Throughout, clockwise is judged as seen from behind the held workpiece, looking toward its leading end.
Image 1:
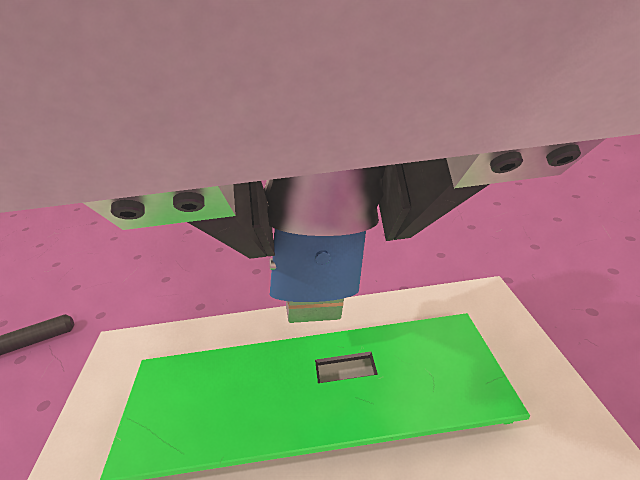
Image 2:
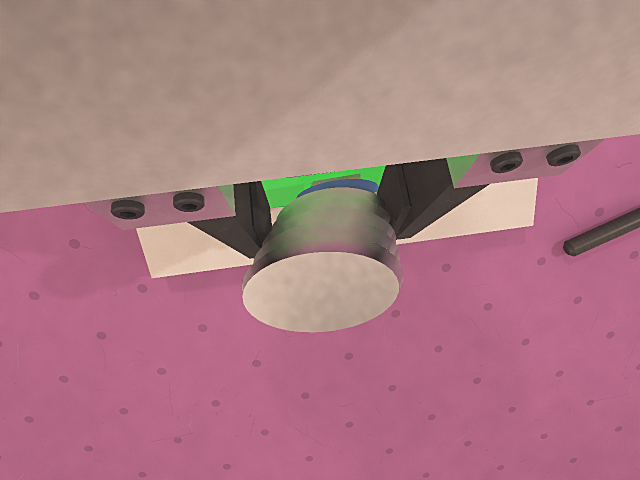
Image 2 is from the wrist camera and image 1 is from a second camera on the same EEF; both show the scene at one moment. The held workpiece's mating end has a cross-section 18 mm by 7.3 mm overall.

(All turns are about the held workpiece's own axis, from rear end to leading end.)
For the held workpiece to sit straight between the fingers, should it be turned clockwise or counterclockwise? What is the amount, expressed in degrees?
5° clockwise

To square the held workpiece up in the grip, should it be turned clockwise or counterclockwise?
clockwise
